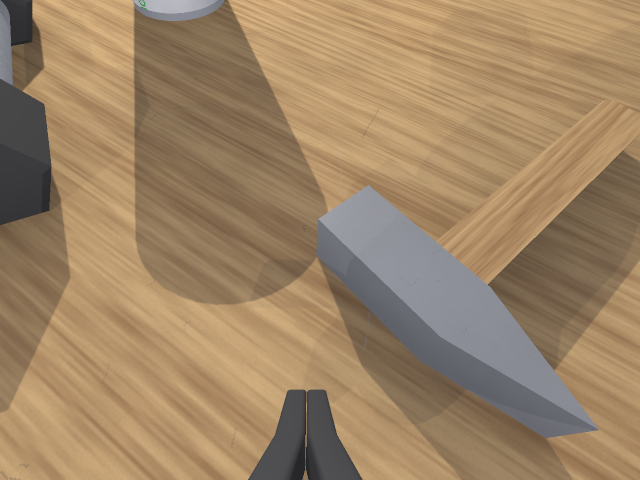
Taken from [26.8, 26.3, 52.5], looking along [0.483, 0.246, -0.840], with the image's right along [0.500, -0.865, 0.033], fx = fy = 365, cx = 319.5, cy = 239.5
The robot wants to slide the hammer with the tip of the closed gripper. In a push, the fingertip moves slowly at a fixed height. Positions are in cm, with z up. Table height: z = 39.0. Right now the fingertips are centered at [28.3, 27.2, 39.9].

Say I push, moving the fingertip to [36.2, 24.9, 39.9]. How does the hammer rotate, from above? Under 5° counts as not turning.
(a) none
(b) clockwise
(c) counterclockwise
a

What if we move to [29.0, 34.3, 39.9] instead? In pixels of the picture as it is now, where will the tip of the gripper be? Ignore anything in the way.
[153, 286]
